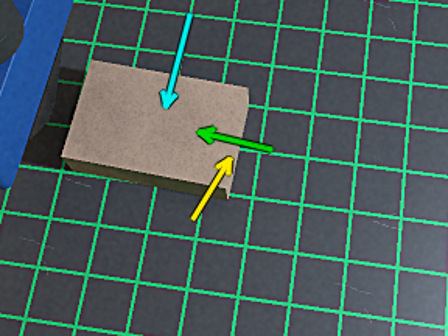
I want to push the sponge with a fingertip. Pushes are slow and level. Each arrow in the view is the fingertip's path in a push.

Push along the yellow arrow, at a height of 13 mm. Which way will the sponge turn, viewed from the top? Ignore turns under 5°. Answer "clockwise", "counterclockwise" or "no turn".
counterclockwise

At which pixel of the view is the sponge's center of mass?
[159, 129]

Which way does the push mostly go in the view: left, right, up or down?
up

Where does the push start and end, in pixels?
From [193, 218] to [229, 159]
